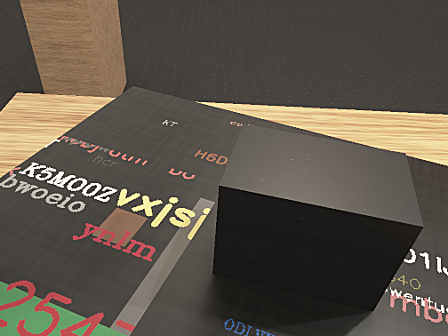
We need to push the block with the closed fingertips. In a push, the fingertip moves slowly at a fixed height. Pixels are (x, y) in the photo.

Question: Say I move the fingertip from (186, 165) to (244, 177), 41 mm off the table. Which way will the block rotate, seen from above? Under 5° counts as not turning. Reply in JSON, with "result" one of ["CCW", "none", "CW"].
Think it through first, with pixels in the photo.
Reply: In the photo, it goes mostly right.
The center of mass is at (306, 215). Projected to the push's height, it's at (313, 191).
The push's line passes through the center of mass.
Pushing right, through the center of mass, slides it with almost no turn.
Answer: {"result": "none"}
